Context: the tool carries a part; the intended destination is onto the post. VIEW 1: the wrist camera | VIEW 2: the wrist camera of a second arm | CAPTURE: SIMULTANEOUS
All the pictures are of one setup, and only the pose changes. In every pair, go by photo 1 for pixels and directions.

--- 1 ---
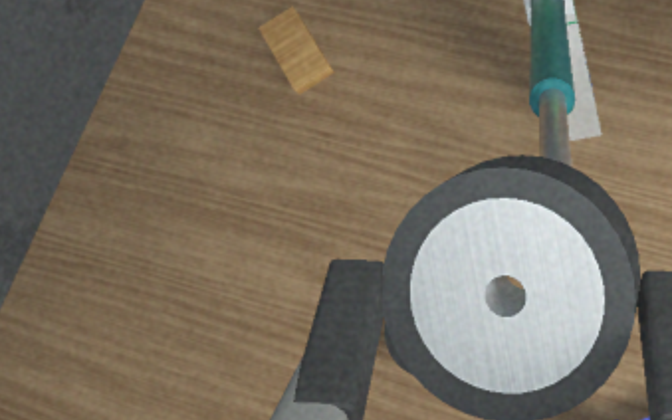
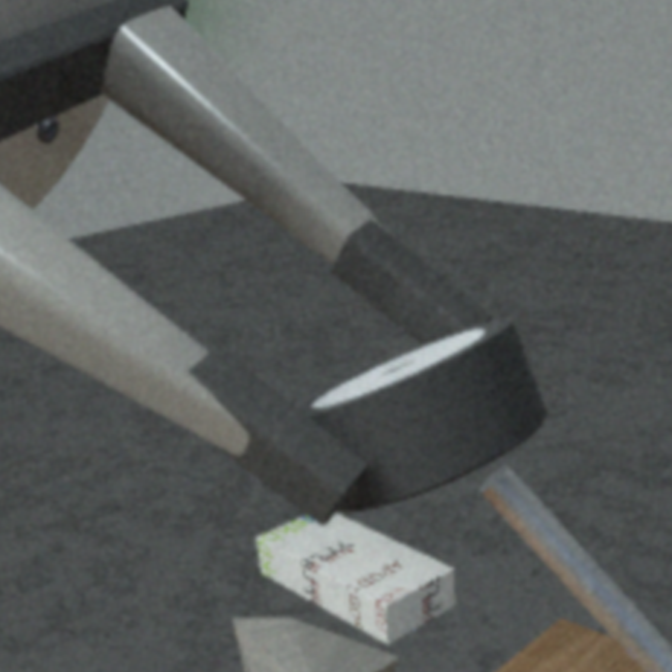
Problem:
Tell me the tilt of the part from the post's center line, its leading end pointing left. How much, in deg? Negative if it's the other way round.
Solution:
-9
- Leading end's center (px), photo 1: (524, 269)
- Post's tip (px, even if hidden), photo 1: (557, 198)

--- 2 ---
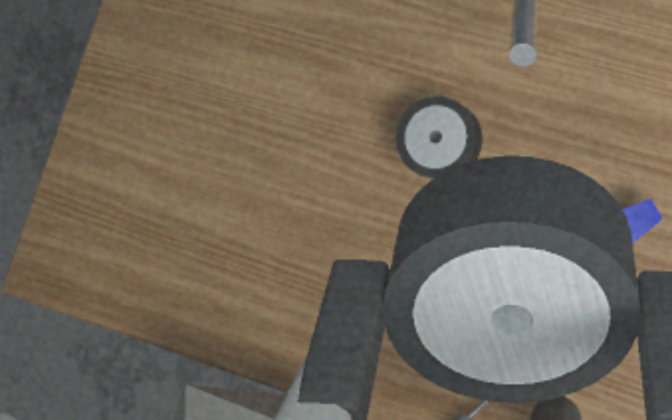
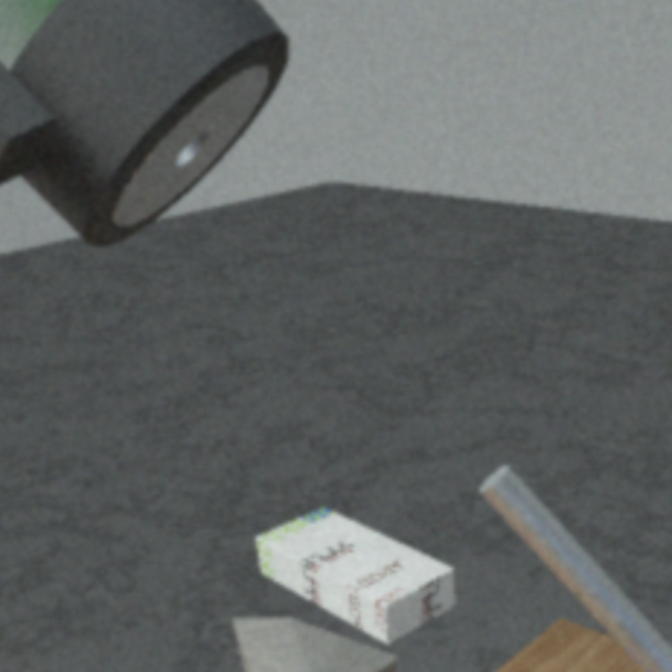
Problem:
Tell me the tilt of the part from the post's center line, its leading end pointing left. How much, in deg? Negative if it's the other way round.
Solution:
0
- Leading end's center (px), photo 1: (514, 246)
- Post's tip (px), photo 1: (522, 55)

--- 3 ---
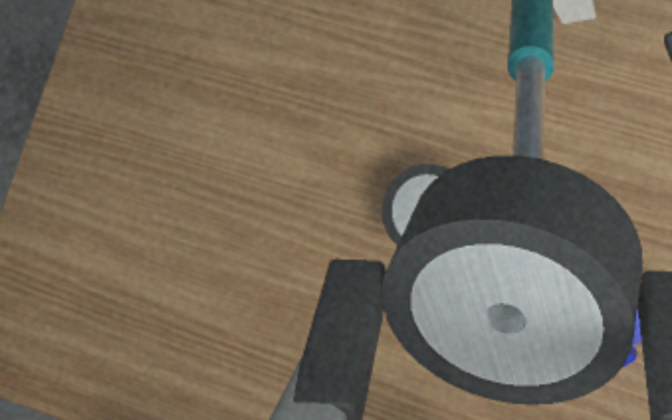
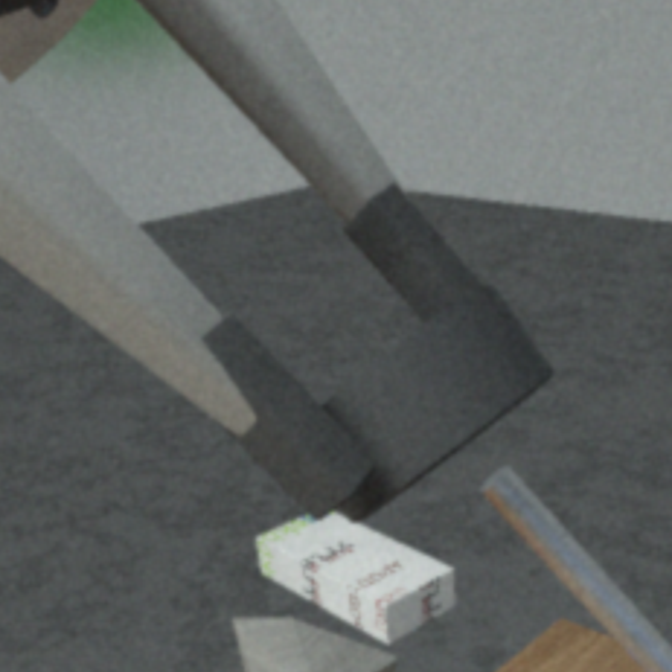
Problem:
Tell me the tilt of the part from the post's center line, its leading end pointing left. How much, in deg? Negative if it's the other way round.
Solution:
-10
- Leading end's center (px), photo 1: (525, 247)
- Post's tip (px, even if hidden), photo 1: (526, 209)

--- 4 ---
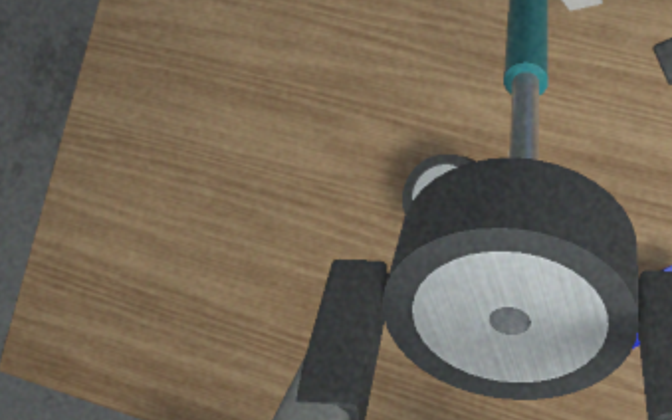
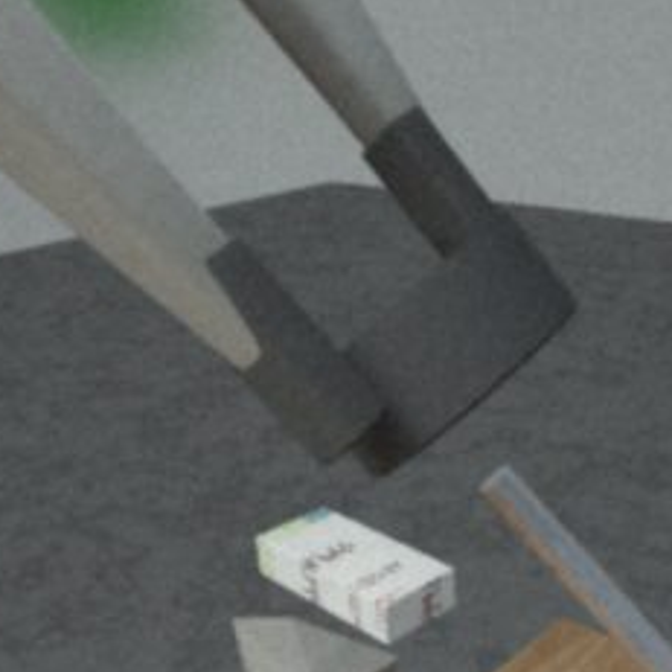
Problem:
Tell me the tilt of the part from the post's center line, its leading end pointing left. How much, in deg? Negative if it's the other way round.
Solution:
-4
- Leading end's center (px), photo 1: (519, 244)
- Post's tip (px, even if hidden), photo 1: (521, 229)

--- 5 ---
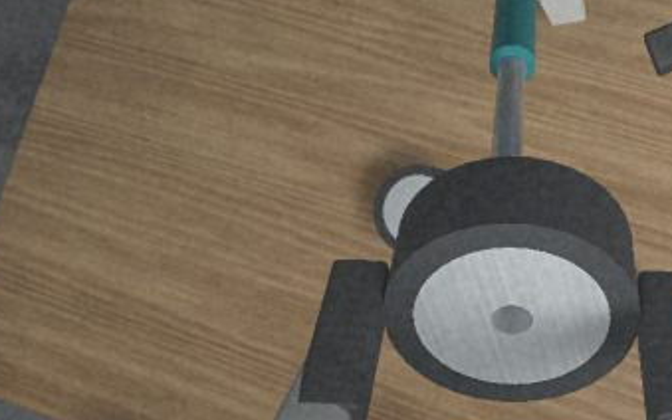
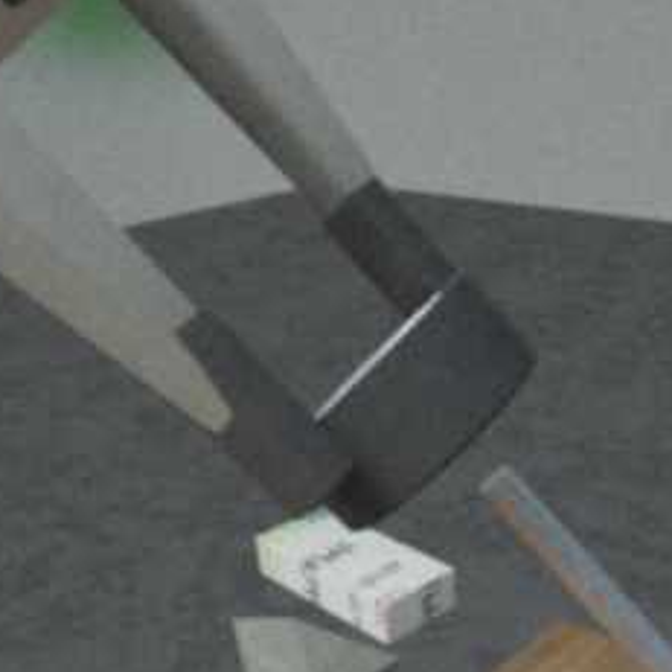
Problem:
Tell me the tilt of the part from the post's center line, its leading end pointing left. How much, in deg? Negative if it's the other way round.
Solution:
0
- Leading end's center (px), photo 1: (514, 245)
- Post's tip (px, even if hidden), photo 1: (504, 204)

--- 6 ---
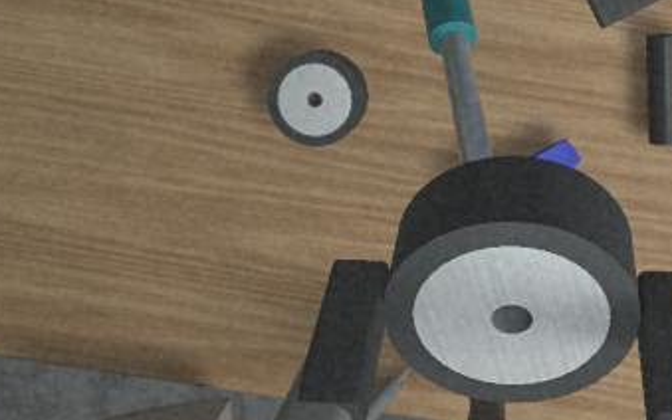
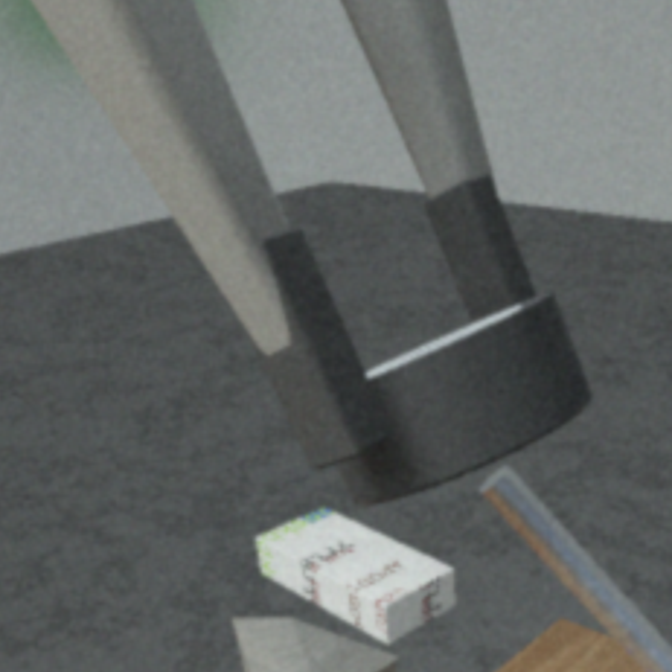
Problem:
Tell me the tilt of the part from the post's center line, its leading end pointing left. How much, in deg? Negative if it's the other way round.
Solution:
-10
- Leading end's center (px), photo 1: (514, 246)
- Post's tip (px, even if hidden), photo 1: (490, 227)
